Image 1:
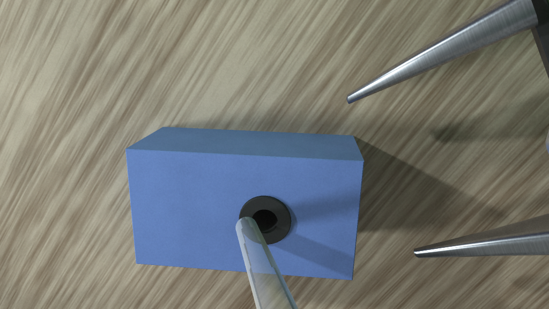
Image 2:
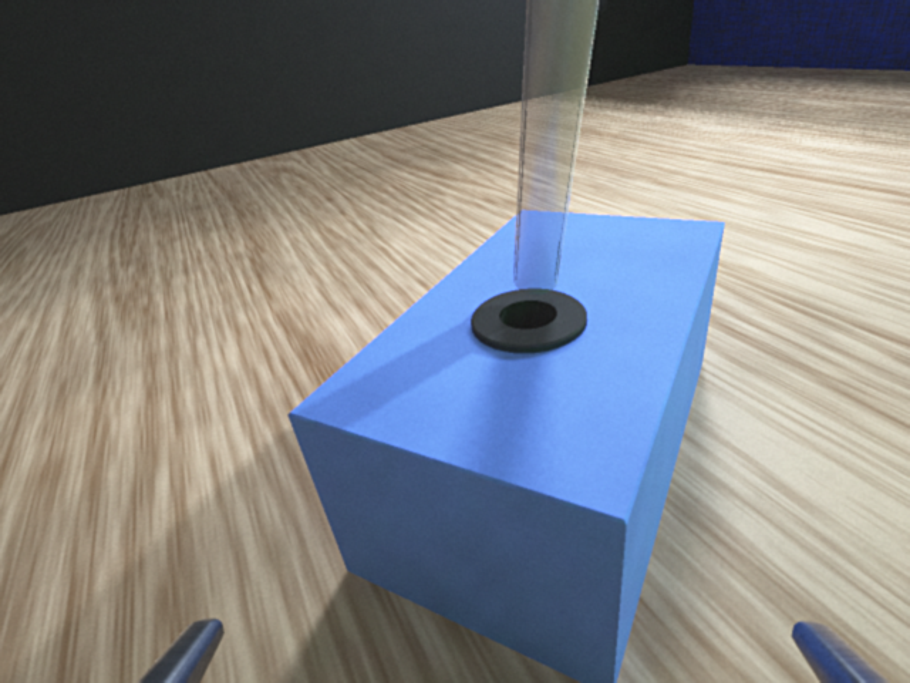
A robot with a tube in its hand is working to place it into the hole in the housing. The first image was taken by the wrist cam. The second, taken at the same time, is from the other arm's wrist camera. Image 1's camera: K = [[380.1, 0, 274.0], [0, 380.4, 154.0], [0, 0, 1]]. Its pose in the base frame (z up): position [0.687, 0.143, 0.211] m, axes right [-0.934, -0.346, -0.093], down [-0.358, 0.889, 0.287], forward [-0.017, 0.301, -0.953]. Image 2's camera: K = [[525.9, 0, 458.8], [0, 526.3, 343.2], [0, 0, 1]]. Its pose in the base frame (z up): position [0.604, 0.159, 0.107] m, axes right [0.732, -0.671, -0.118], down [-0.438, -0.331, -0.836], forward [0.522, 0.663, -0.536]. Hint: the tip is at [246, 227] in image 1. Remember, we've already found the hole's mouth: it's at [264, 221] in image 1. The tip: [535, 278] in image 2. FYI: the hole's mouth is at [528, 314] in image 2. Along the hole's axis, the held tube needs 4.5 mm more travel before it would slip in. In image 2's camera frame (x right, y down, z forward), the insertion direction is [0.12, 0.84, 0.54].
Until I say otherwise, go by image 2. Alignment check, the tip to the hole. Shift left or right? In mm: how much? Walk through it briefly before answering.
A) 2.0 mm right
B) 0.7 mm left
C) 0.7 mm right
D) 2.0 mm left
Tip at [535, 278], hole at [528, 314]
Gap along the axis ≈ 4.5 mm
Pushed straight in, it lands at [536, 296]
Its miss has a component of 9.1 px right
Scale that way ≈ 4.57 px/mm
Offset = 9.1 / 4.57 = 2.0 mm
=> D
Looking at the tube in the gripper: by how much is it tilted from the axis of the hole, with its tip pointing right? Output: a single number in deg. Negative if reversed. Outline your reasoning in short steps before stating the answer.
Tip at [535, 278]
50 mm back along its center line: [559, 36]
If it were straight, that would be at [523, 15]
The difference has a component of 31.1 px right
At about 6.4 px/mm, that's 31.1 / 6.4 = 4.9 mm
Its back end leans asin(4.9 / 50) = 6° that way, so its tip points left
=> -6
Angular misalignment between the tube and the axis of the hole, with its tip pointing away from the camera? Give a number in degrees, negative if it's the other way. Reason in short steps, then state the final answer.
If it were straight, the tube would be seen about 64° from end-on
It's seen about 45° from end-on
Its back end leans 64 - 45 = 19° towards the camera, so its tip points away from the camera
=> 19
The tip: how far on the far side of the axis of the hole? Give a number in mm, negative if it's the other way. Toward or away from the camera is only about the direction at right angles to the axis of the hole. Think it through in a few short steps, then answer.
Image 2: tip at [535, 278], hole at [528, 314]
Image 1: tip at [246, 227], hole at [264, 221]
Let g be the gap along the axis, d the offset away from image 2's camera, and s the offset to the right in image 2
s ≈ 2.0 mm
In image 2 it looks 7.7 mm out along the axis: 0.87 g + 0.5 d - 0.01 s = 7.7
In image 1 it looks -7.5 mm across the axis (right is positive): -0.82 d - 0.58 s = -7.5
Solving: g = 4.4 mm, d = 7.7 mm
=> 7.7
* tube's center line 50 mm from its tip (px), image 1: [261, 267]
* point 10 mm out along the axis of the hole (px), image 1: [262, 231]
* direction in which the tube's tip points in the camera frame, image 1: [-0.17, -0.08, 0.98]
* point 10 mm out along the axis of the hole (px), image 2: [525, 271]
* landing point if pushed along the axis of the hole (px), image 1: [247, 222]
